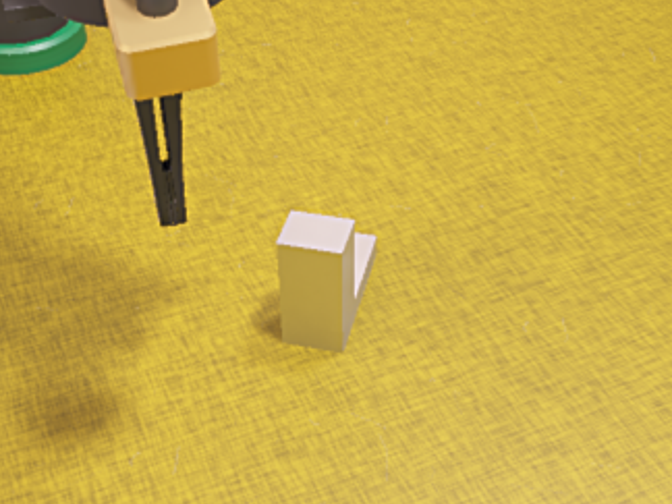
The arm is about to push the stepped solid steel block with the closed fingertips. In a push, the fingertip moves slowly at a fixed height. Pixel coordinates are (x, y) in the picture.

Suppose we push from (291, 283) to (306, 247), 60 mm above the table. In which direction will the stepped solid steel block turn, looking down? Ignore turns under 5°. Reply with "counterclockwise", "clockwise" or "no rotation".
no rotation
